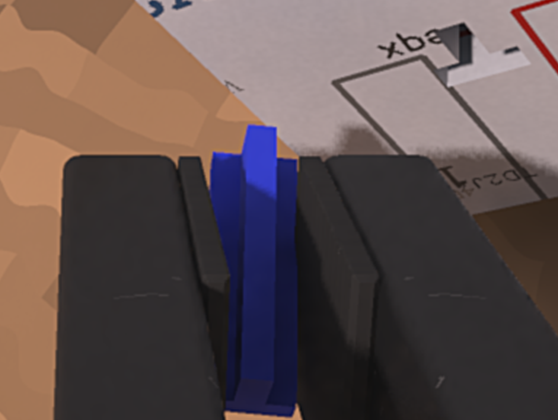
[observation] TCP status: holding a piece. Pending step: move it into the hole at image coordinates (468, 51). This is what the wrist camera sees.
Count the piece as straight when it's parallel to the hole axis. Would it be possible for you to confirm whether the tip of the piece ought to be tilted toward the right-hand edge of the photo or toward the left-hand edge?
It ought to be tilted toward the right-hand edge.

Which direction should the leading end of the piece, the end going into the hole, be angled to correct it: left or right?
right

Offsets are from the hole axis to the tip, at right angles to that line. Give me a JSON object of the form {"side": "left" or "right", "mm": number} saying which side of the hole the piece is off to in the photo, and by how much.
{"side": "left", "mm": 19.2}

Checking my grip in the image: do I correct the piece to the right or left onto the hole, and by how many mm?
Right, 19.2 mm

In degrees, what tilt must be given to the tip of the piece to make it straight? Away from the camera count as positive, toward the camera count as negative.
+2°

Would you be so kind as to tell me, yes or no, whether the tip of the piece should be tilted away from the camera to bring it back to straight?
Yes

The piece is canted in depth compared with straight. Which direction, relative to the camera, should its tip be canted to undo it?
Away from the camera

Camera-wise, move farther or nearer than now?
Nearer

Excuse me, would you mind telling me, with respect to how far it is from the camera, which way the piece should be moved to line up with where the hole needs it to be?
Nearer the camera

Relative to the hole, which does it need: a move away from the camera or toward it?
toward

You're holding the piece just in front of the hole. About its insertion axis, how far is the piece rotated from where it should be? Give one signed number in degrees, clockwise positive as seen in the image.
+40°

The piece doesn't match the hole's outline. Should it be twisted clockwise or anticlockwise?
anticlockwise
